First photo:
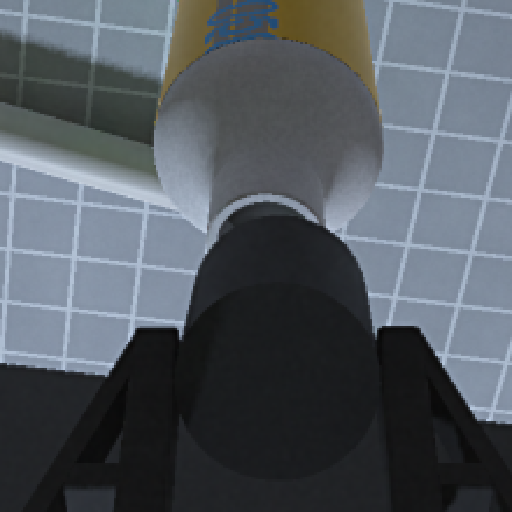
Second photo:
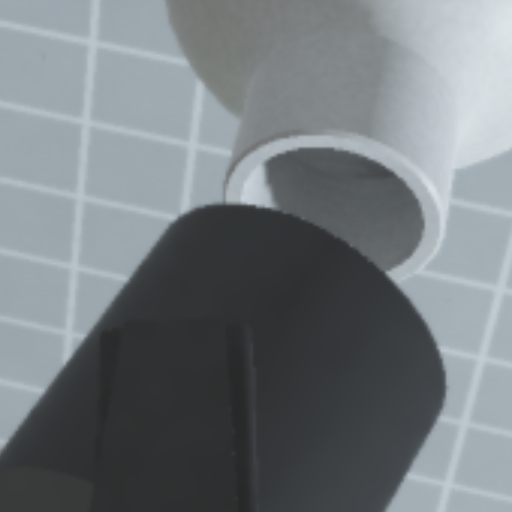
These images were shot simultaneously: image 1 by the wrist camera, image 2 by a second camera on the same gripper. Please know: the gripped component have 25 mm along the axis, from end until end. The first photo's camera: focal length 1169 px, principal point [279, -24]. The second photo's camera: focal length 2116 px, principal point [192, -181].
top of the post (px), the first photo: [266, 243]
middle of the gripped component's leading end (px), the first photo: [279, 299]
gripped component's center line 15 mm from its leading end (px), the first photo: [278, 345]
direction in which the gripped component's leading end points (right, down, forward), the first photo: [0.01, -0.10, 1.00]
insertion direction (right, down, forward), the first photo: [0.00, -0.40, 0.92]
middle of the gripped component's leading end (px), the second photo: [298, 325]
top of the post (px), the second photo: [332, 214]
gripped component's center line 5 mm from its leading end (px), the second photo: [265, 375]
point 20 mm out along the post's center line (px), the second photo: [288, 424]
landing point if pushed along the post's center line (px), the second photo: [326, 195]
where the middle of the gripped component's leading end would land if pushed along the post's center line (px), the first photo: [280, 240]

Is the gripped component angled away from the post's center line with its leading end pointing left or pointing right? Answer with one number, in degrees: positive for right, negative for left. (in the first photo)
0.7

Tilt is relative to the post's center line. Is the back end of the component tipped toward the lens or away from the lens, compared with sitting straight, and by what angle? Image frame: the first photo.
Toward the lens, 17.7°

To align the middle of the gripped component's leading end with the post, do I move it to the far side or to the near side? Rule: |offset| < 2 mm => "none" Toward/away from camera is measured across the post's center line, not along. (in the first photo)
none

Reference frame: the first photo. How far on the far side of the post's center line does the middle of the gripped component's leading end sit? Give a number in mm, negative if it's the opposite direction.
0

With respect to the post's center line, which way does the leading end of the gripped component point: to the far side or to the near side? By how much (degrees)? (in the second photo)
near side, 3.5 degrees

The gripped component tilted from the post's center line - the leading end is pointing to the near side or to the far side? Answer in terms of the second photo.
near side

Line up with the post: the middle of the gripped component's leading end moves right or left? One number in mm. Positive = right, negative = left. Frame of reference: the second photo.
1

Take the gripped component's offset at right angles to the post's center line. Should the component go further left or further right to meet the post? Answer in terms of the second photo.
right
